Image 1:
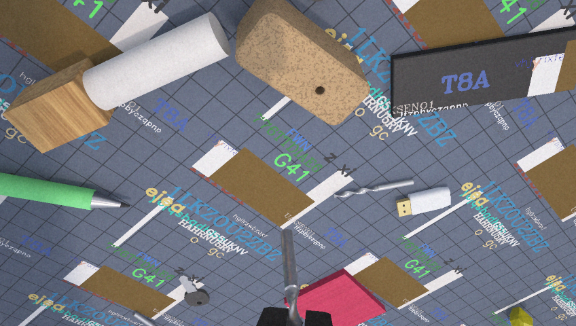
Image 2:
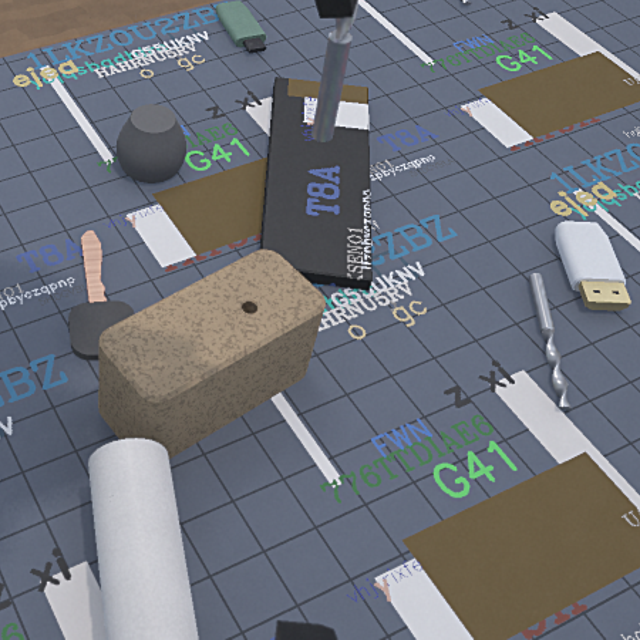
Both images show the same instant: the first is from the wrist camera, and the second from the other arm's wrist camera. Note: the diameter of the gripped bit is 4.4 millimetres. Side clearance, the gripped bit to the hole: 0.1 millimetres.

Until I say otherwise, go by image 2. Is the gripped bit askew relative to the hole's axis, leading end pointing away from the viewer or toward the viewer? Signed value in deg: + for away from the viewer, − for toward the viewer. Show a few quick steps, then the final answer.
If it were straight, the gripped bit would be seen about 51° from end-on
It's seen about 52° from end-on
Its tail end leans 52 - 51 = 1° away from the viewer, so its leading end points toward the viewer
Final answer: -1

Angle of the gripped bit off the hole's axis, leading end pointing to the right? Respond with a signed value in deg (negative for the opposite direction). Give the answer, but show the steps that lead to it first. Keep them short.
Leading end at (321, 136)
20 mm back along its center line: (337, 54)
If it were straight, that would be at (340, 55)
The difference has a component of 3.9 px to the left
At about 5.37 px/mm, that's 3.9 / 5.37 = 0.7 mm
Its tail end leans asin(0.7 / 20) = 2° that way, so its leading end points to the right
Final answer: 2

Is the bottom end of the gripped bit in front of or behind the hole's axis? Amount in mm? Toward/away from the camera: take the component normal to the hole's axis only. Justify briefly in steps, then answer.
Image 2: leading end at (321, 136), hole at (249, 306)
Image 1: leading end at (286, 232), hole at (320, 91)
Let g be the gap along the axis, d the offset away from image 2's camera, and s the offset to the right in image 2
s ≈ 8.3 mm
In image 2 it looks 36.9 mm out along the axis: 0.65 g + 0.76 d - 0.02 s = 36.9
In image 1 it looks -23.1 mm across the axis (right is positive): 0.98 d - 0.22 s = -23.1
Solving: g = 82.4 mm, d = -21.7 mm
Final answer: In front, 21.7 mm
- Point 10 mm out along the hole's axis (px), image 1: (322, 101)
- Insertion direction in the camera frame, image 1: [-0.07, -0.61, 0.79]
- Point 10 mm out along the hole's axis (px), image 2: (254, 283)
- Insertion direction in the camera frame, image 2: [-0.02, 0.66, 0.75]
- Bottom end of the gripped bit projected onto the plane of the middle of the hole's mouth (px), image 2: (266, 372)
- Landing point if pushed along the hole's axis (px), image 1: (275, 109)

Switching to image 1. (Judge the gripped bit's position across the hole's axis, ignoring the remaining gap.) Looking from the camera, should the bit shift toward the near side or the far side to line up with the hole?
Near side

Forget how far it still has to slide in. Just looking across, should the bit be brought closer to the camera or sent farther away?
closer
